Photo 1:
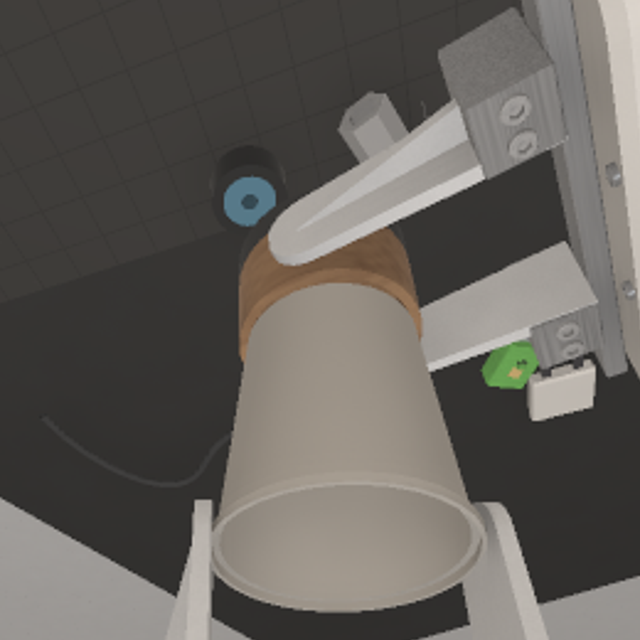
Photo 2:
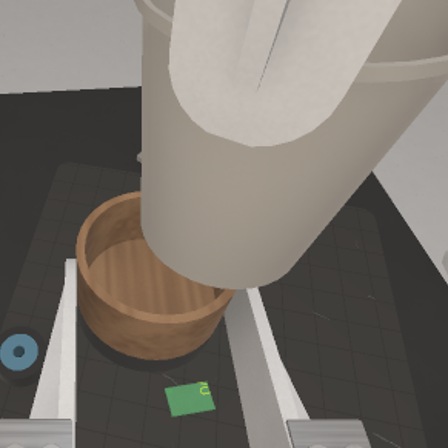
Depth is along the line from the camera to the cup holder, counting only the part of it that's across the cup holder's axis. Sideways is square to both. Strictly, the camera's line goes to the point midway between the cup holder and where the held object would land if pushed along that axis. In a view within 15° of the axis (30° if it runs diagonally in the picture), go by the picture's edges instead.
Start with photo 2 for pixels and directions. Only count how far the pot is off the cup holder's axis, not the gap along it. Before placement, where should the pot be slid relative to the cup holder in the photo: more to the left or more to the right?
It should be slid more to the left.
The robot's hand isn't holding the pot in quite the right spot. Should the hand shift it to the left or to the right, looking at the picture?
It should shift it to the left.
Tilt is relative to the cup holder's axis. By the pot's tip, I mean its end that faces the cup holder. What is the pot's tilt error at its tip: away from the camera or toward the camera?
The tip is off by 2° toward the camera.
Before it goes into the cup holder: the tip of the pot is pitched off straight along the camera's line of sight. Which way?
Toward the lens
